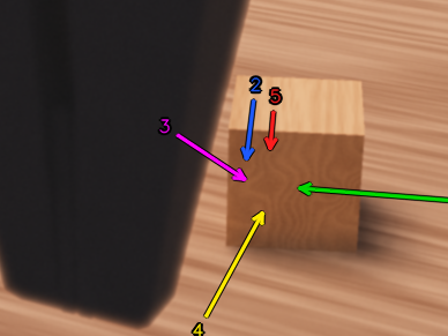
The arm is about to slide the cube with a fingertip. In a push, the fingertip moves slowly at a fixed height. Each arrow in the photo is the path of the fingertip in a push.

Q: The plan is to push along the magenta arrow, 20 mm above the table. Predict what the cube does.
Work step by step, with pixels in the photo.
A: The push goes from (178, 135) to (244, 179).
In the photo, it goes mostly right.
The center of mass is at (295, 161).
The push's line passes below the center of mass.
Pushing right, below the center of mass, turns it counterclockwise.
Answer: It slides, and turns counterclockwise by about 25° (seen from above).
